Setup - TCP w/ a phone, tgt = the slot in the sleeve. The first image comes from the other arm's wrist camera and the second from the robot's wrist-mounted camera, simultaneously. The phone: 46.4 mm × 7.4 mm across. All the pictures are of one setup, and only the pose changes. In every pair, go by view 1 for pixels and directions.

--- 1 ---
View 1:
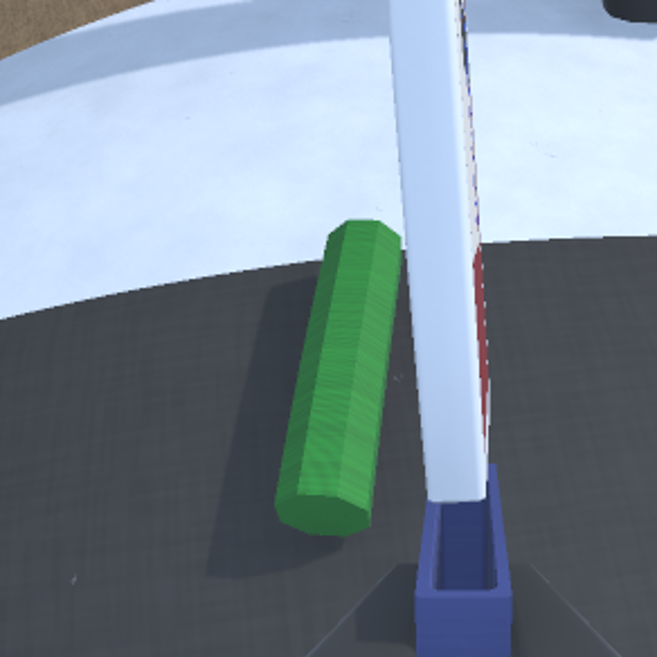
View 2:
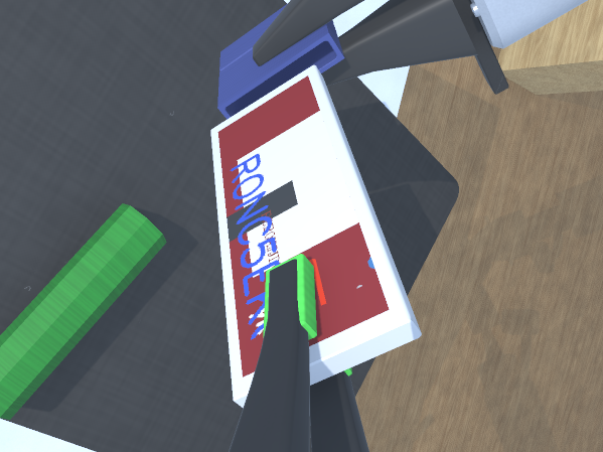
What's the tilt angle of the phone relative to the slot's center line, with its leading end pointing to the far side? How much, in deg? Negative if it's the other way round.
+3
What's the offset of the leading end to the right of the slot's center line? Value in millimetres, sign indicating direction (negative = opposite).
+0.1
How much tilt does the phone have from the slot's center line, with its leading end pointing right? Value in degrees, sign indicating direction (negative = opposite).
+4
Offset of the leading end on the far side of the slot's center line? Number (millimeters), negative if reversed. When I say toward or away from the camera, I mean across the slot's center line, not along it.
+6.7

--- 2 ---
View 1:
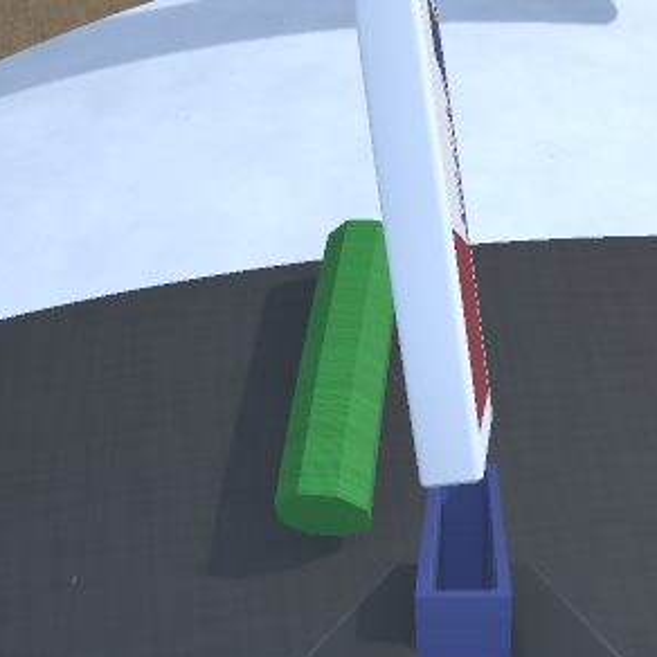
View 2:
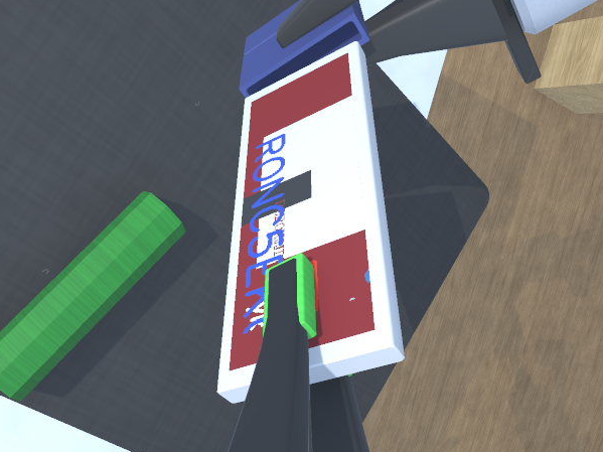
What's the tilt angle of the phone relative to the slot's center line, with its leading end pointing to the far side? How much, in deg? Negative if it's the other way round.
-6
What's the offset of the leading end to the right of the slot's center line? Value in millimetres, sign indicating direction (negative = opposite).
0.0
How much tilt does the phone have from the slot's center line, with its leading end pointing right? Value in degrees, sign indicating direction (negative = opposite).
+7
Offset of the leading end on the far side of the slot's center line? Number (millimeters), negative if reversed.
0.0

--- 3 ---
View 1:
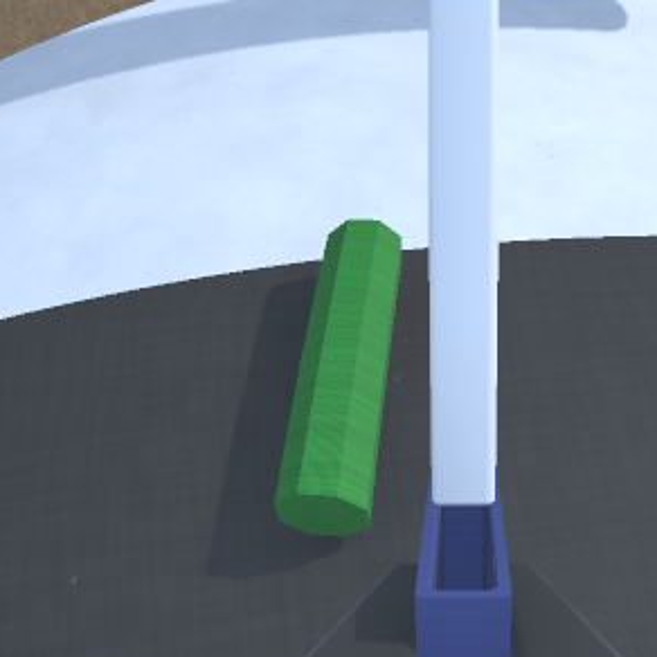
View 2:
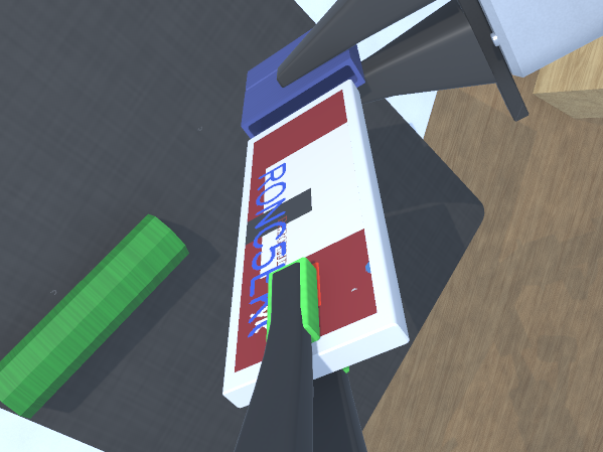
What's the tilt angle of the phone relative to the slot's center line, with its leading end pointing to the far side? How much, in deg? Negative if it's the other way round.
0
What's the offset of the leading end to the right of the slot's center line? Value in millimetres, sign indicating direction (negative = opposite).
0.0
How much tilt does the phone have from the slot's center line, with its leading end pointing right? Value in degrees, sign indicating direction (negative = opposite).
0
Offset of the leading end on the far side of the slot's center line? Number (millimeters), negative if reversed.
0.0

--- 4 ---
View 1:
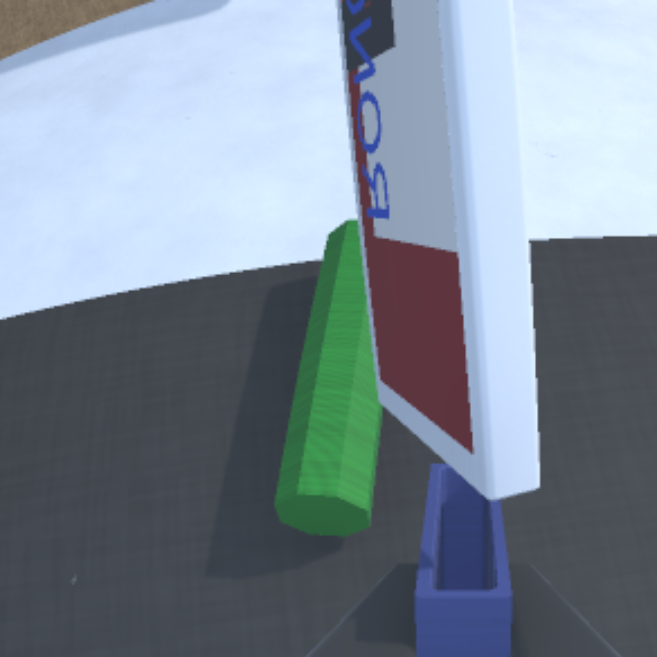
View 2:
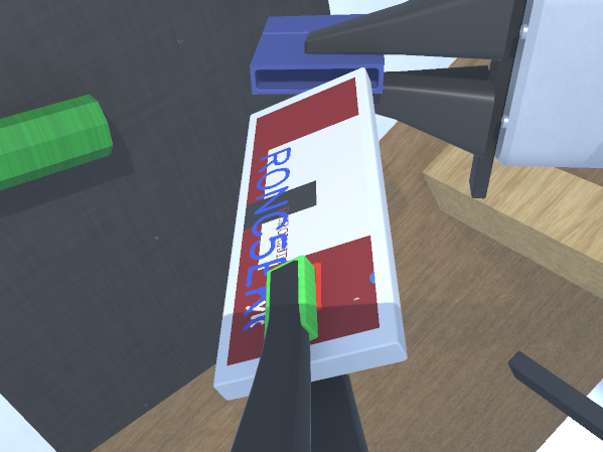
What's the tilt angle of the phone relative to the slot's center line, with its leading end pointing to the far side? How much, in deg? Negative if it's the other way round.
+5
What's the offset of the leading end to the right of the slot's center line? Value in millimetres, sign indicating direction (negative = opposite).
-2.5
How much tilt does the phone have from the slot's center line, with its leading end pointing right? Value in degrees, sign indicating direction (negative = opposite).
+4
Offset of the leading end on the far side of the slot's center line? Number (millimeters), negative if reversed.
+1.9

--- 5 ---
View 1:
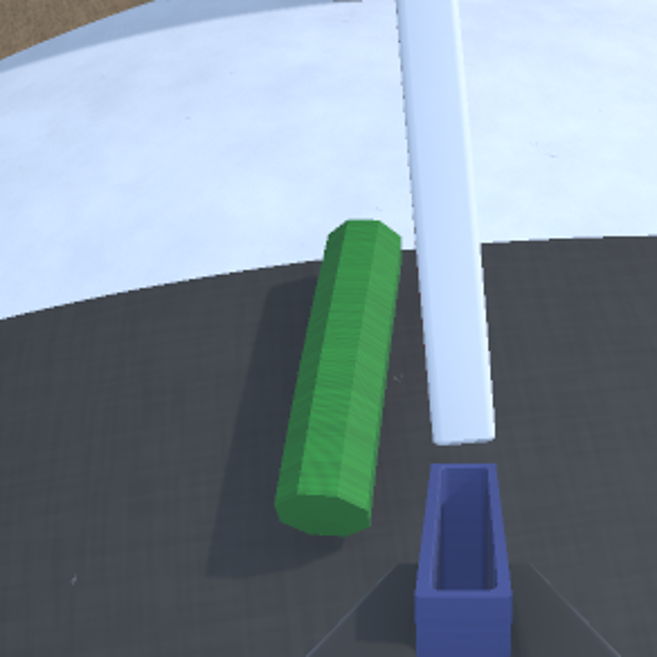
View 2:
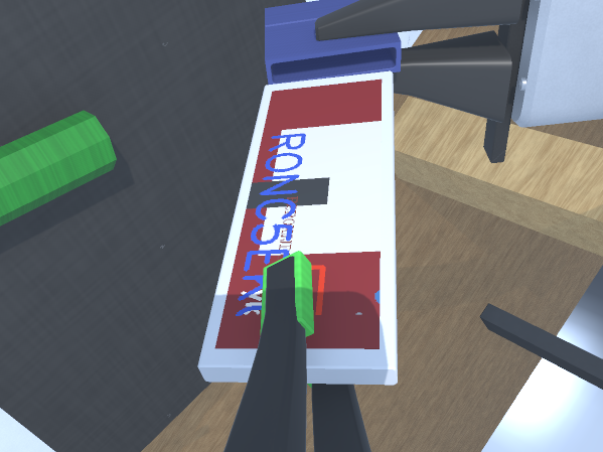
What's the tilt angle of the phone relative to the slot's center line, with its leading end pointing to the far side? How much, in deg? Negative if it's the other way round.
-9
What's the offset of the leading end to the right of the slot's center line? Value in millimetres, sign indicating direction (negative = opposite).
-1.0
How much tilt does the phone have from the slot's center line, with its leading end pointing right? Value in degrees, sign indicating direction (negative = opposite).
+5
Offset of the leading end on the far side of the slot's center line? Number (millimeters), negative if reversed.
+3.2
